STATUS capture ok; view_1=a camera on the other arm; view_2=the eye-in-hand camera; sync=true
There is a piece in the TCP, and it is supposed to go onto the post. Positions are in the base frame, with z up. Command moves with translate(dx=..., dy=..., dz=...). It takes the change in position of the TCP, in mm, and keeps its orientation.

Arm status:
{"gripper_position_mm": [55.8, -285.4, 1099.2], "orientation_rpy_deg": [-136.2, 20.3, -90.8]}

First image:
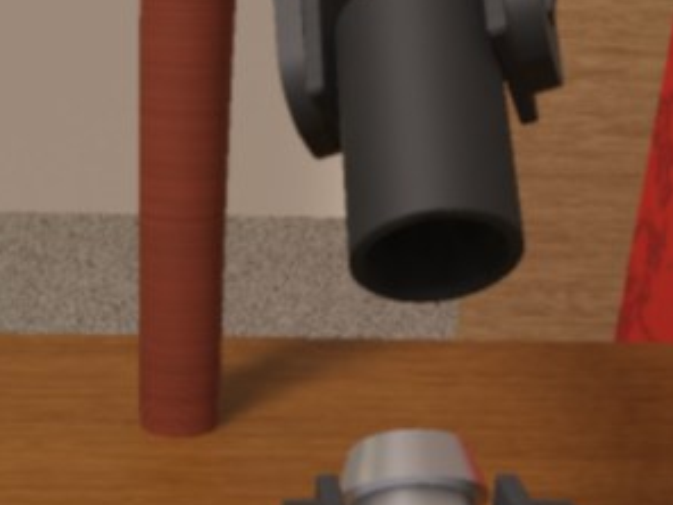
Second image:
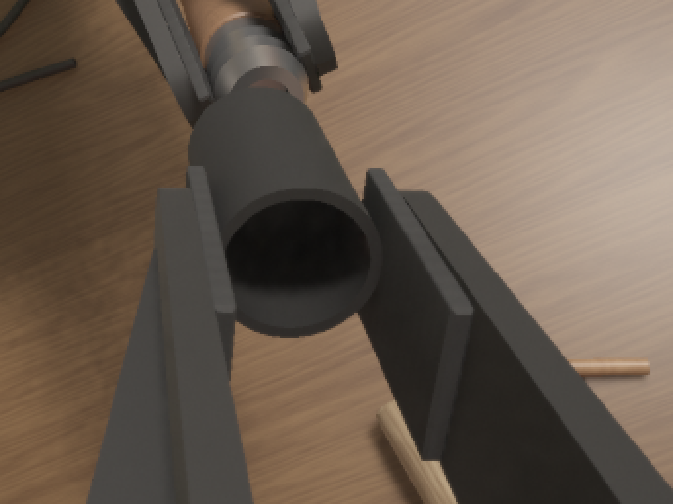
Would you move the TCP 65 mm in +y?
translate(dx=0.0, dy=65.0, dz=0.0)
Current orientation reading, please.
[-136.2, 20.3, -90.8]
